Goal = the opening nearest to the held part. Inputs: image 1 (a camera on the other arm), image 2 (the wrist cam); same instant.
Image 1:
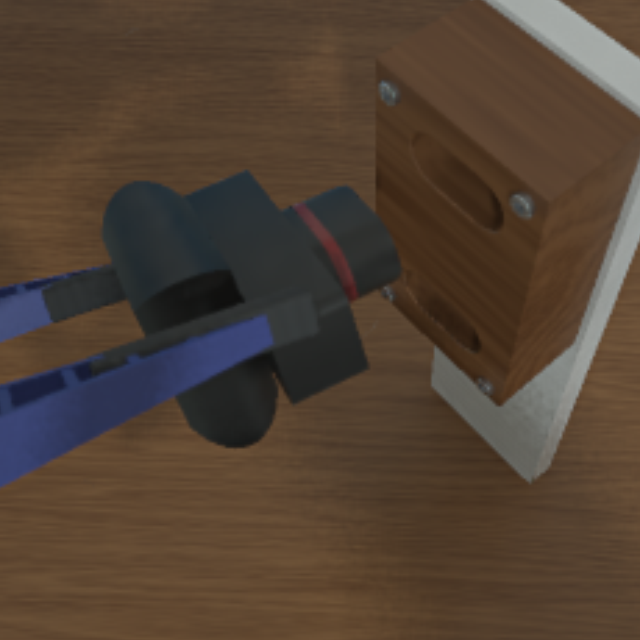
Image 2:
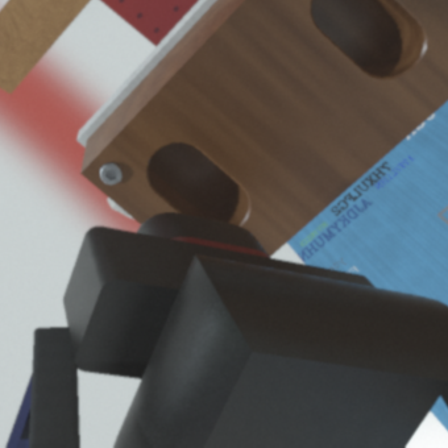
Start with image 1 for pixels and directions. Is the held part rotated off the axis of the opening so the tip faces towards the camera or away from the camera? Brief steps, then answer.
If it were straight, the held part would be seen about 68° from end-on
It's seen about 77° from end-on
Its rear end leans 77 - 68 = 9° away from the camera, so its tip points towards the camera
Final answer: Towards
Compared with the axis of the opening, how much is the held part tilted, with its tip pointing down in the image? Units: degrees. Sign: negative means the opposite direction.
11
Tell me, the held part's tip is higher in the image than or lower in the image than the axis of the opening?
Higher
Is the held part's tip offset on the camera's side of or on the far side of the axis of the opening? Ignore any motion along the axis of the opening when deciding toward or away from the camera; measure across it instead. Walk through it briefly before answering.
Image 1: tip at (372, 230), opening at (455, 182)
Image 2: tip at (193, 245), opening at (198, 189)
Let g be the gap along the axis, d the offset away from image 1's camera, and s the offset downward in image 1
s ≈ -1.9 mm
In image 1 it looks 19.0 mm out along the axis: 0.88 g + 0.47 d = 19.0
In image 2 it looks -4.9 mm across the axis (right is positive): 1.0 d + 0.02 s = -4.9
Solving: g = 24.2 mm, d = -4.9 mm
Final answer: Camera's side
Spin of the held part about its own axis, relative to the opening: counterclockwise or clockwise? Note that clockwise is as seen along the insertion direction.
Counterclockwise
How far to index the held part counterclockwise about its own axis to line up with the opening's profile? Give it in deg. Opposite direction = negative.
-25
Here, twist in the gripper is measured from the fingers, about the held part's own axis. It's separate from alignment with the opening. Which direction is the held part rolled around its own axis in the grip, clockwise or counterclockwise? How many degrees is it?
Clockwise, 17°
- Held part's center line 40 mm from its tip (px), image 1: (185, 313)
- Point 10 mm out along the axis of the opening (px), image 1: (421, 206)
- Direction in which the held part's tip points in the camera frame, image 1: [0.88, -0.41, 0.24]
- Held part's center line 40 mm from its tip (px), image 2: (281, 397)
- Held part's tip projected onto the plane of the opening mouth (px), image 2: (181, 201)
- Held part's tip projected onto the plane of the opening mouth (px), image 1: (459, 168)
